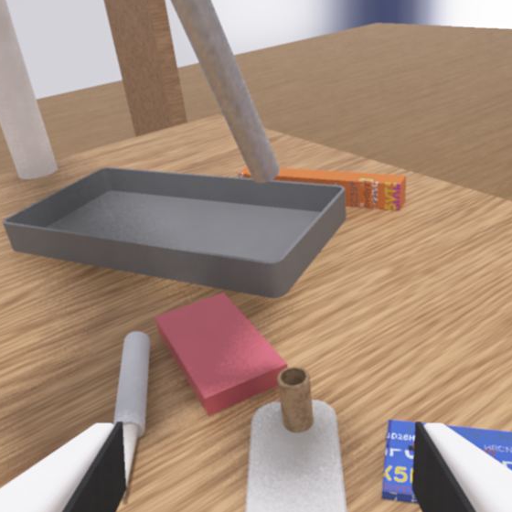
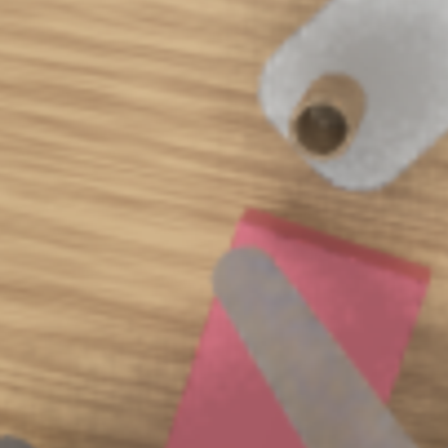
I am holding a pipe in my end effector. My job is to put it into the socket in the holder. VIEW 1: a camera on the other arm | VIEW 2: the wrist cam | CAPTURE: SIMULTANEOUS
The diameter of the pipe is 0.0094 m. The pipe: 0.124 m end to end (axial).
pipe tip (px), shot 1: (266, 173)
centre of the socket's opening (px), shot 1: (293, 376)
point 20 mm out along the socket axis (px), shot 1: (289, 336)
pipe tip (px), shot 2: (244, 278)
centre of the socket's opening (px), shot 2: (321, 129)
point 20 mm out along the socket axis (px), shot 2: (307, 153)
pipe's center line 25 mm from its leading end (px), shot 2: (283, 334)
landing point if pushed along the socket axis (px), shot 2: (318, 143)
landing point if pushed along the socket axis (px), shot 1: (288, 373)
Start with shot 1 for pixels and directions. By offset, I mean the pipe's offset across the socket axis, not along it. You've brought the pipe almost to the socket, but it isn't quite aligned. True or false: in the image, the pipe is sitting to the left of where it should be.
True
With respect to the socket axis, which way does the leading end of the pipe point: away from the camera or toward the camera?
away
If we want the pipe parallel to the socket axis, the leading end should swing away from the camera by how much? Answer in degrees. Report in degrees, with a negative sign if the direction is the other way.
-15
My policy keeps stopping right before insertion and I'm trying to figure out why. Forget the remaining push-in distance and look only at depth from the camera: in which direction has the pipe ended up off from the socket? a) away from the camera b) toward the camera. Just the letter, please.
a
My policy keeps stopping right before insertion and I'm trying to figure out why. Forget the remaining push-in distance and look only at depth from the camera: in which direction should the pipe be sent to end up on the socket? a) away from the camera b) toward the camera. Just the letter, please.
b
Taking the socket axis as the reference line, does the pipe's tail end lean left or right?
left
